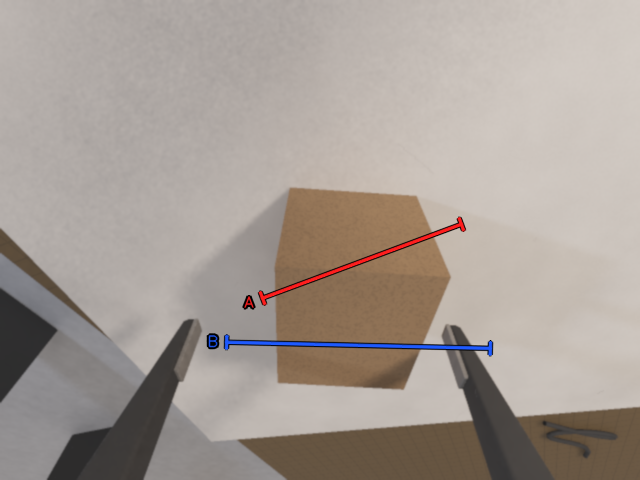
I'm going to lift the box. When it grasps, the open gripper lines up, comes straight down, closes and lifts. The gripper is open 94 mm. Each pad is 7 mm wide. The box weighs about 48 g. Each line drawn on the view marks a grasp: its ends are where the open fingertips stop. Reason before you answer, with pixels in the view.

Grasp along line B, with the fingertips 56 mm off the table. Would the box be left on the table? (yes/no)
Open fingertips: [226, 342] and [490, 348]
Way in: clear.
Between the pads: nothing. They close 5 mm short of it.
Answer: yes
